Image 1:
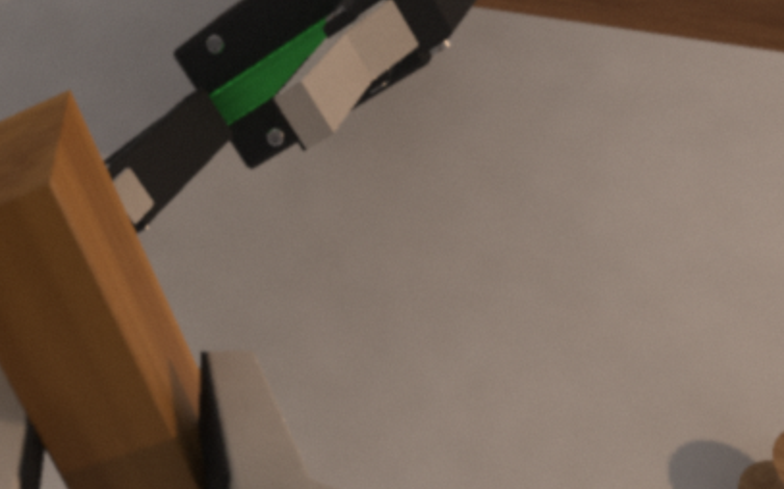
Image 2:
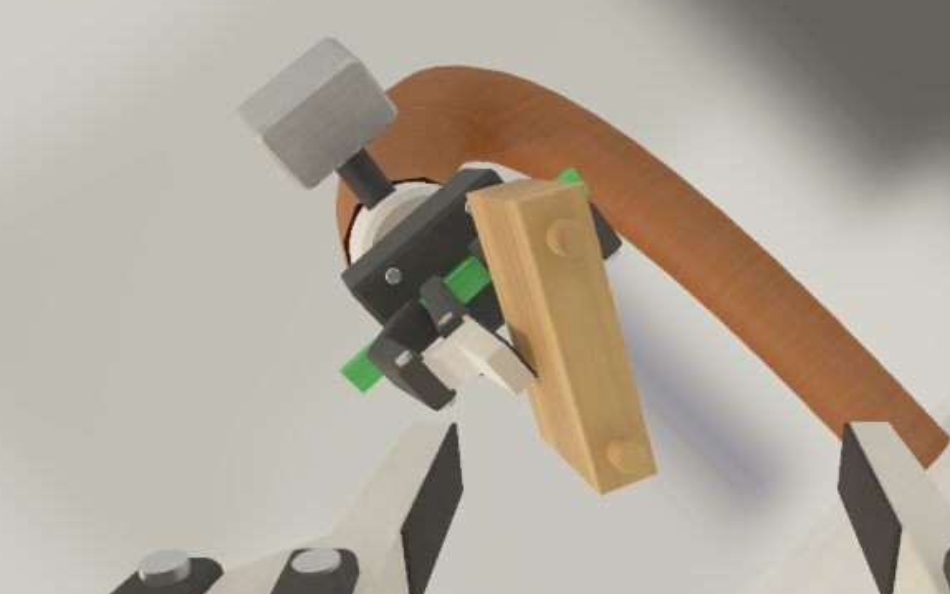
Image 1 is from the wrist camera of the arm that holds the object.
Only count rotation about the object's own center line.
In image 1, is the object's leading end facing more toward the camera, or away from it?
Away
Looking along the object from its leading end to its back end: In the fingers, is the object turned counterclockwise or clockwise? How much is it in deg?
24 deg clockwise
